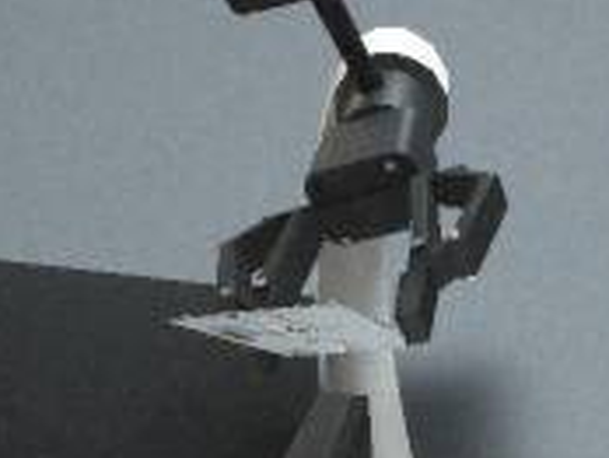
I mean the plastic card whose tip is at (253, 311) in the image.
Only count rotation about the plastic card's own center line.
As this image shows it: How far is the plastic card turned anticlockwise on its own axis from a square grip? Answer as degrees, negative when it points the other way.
-8.4
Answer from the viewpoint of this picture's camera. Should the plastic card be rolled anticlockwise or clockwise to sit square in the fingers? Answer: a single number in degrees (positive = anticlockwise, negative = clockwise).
8.4
